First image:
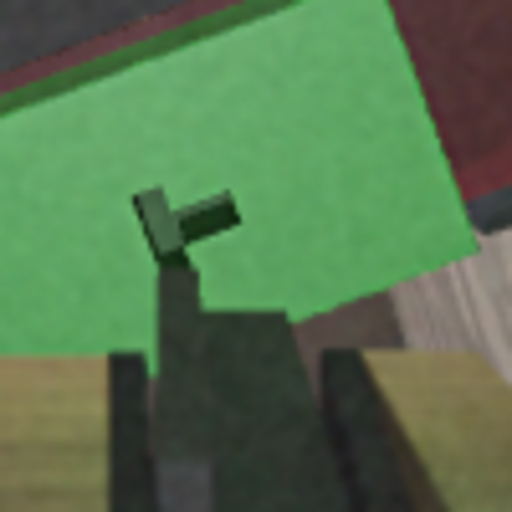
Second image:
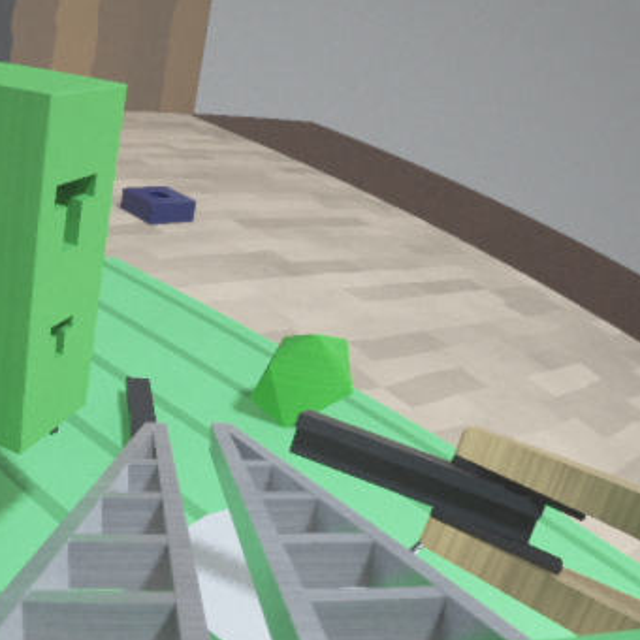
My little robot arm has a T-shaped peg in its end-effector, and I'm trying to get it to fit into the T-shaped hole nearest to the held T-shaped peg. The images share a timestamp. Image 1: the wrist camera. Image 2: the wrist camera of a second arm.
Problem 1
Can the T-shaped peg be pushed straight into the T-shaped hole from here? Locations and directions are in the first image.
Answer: No. Turn the T-shaped peg 20° anticlockwise, as seen from its rear end. Then guide it straight in.
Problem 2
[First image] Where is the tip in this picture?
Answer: (221, 331)
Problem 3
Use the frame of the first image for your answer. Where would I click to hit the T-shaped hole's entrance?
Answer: (191, 223)
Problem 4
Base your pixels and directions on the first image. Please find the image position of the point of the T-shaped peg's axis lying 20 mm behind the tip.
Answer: (230, 391)
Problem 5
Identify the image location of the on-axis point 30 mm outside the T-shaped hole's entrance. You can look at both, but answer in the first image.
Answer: (204, 268)
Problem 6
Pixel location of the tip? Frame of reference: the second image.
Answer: (296, 430)
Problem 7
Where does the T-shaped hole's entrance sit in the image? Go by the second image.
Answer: (60, 339)
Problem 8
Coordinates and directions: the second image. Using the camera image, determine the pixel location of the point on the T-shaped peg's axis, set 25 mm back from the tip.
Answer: (404, 471)
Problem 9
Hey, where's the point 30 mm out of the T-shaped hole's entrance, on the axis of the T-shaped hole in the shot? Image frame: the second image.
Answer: (171, 381)
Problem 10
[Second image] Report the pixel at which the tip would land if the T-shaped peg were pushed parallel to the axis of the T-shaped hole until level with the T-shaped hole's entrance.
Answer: (60, 339)
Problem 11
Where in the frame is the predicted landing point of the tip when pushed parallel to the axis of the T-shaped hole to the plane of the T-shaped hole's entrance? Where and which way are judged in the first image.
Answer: (190, 223)
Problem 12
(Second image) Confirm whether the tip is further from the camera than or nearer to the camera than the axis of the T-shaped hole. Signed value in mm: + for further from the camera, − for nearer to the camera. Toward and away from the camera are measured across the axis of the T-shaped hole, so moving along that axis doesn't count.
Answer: 0.0
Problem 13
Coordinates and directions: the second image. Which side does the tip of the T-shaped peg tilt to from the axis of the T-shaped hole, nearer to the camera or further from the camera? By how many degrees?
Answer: 1° further
